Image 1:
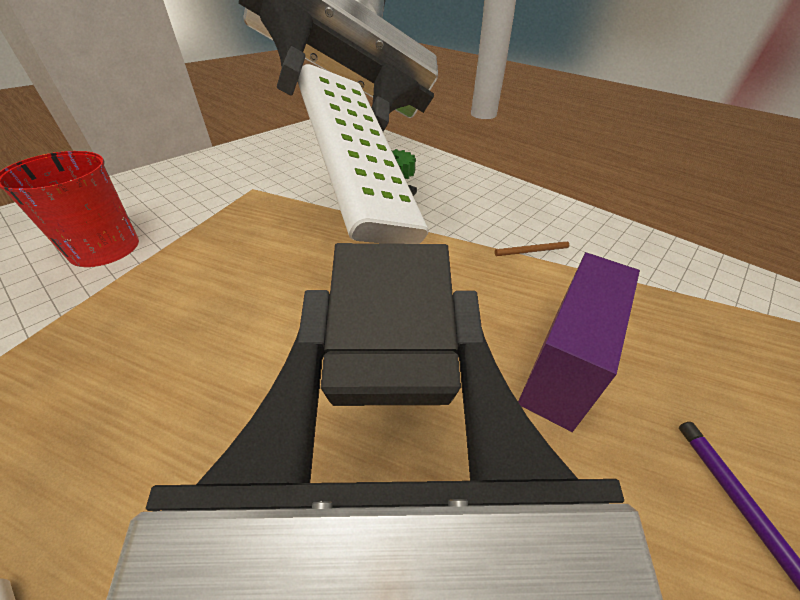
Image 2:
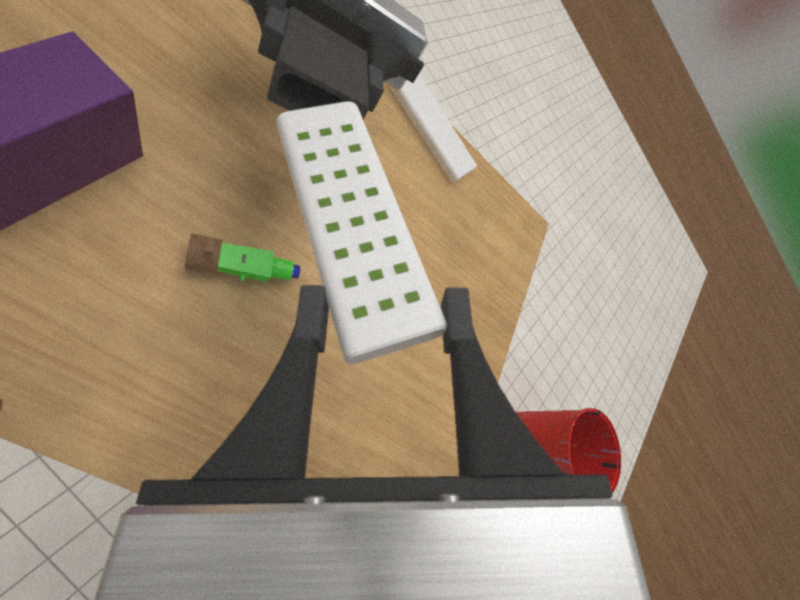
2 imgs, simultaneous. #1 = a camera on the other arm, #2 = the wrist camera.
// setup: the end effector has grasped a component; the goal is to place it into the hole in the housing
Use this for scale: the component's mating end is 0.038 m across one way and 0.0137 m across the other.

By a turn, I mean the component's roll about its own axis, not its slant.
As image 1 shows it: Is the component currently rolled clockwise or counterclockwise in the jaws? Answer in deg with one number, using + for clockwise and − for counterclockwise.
-2
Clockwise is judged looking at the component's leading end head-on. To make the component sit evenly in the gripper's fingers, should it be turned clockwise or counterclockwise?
Clockwise
